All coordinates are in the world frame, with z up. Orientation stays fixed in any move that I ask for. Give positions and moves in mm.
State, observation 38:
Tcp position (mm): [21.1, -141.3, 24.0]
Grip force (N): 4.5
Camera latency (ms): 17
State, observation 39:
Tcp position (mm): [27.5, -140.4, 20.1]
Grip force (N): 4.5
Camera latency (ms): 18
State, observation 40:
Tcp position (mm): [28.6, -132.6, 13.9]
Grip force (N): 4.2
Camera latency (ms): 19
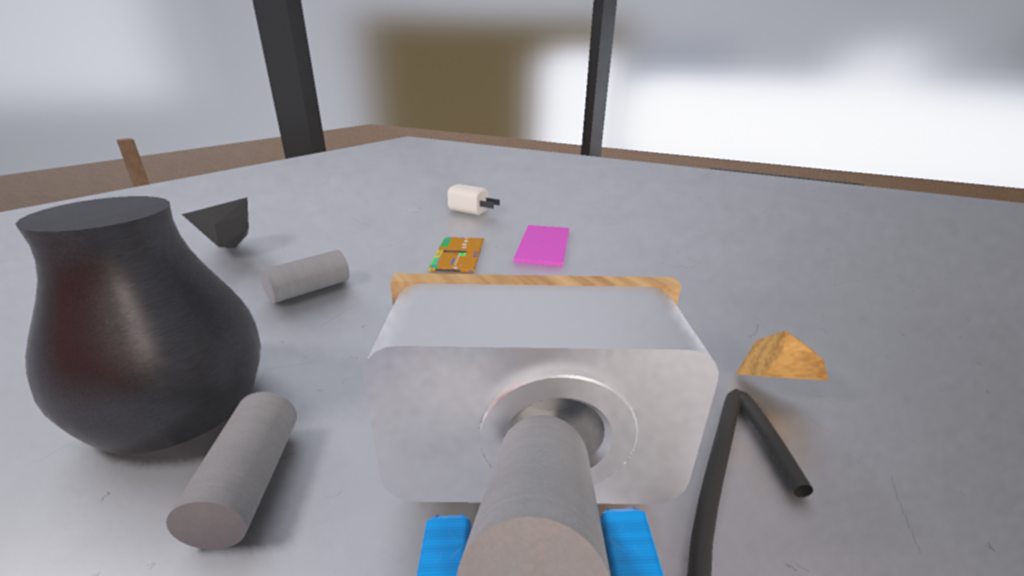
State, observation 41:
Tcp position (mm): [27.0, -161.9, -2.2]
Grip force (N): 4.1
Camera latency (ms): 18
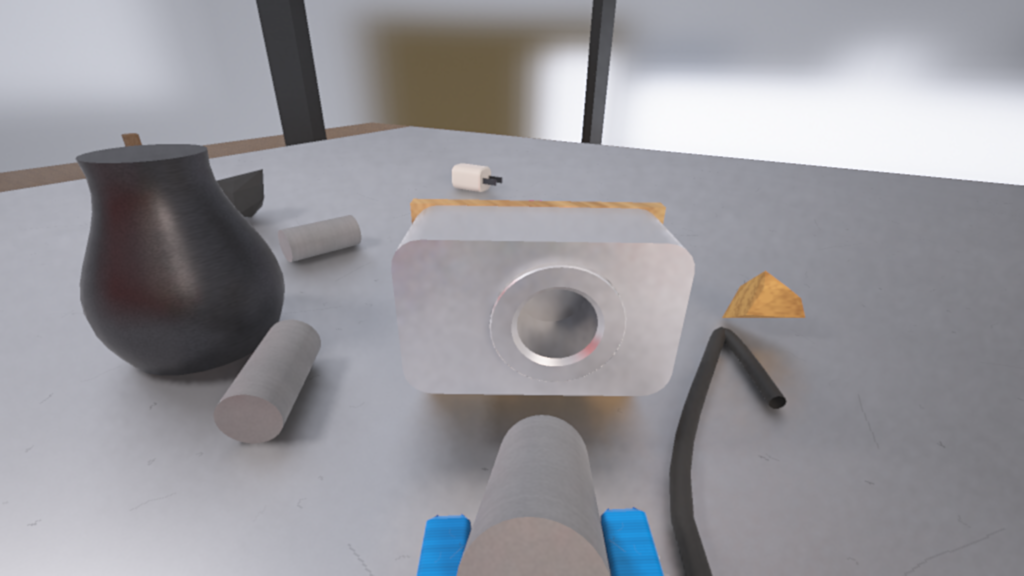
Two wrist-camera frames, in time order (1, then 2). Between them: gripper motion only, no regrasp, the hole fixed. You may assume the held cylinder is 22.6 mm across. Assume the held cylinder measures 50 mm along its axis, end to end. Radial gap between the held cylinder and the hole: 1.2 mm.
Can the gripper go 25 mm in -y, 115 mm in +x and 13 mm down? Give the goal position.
[142.0, -186.9, -15.2]
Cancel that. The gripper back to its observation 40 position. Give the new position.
[28.6, -132.6, 13.9]
